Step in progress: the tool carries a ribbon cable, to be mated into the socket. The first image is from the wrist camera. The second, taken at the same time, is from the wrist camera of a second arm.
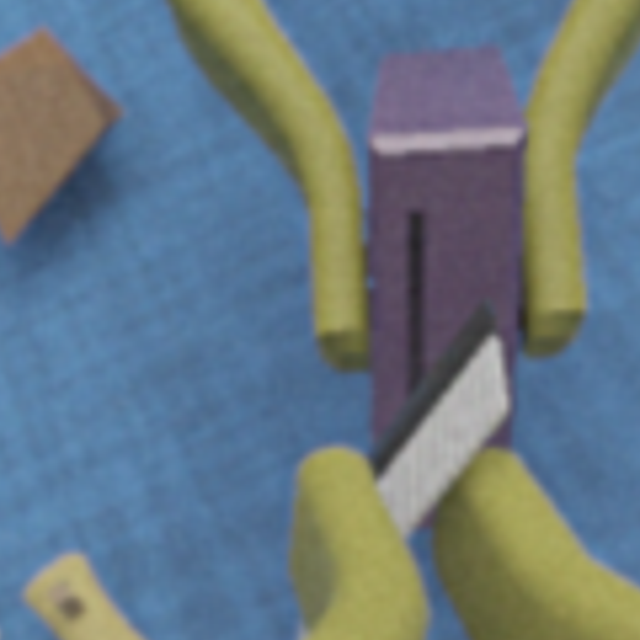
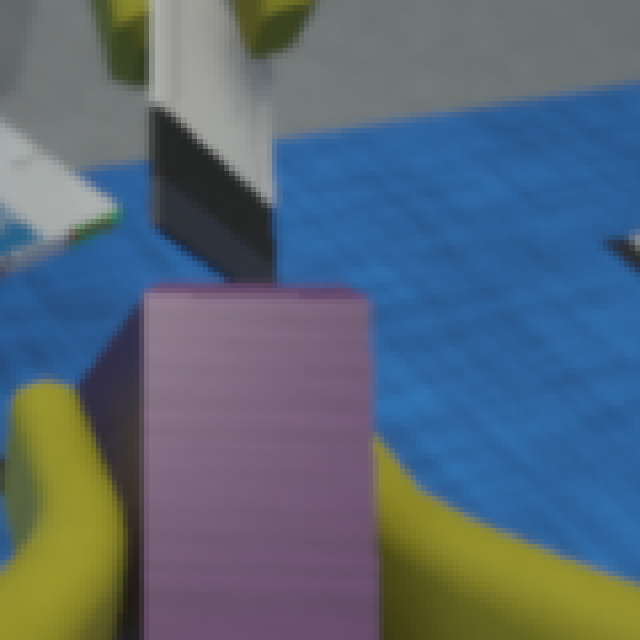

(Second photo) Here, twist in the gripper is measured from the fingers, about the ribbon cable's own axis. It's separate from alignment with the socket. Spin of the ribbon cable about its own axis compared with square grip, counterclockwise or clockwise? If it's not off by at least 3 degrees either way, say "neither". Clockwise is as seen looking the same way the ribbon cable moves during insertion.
clockwise
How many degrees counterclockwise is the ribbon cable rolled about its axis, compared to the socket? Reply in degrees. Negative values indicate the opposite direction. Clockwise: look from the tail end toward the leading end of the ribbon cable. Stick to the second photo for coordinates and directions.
-33
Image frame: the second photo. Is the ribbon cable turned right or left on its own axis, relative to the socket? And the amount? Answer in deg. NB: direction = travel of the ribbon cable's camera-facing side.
left, 33 degrees
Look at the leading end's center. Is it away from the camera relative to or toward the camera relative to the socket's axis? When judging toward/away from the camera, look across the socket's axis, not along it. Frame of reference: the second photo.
away
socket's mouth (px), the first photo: [415, 355]
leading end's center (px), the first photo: [398, 418]
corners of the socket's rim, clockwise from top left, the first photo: [409, 214], [425, 213], [421, 483], [407, 483]
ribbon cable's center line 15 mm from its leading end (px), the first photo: [396, 489]
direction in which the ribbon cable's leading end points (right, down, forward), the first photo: [0.26, -0.46, 0.85]
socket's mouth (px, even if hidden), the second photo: [211, 352]
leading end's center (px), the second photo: [220, 272]
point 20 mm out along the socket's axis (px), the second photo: [210, 125]
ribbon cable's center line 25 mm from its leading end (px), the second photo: [218, 4]
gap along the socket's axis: 8 mm
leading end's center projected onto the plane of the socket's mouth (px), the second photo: [220, 362]
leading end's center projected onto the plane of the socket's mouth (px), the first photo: [399, 386]
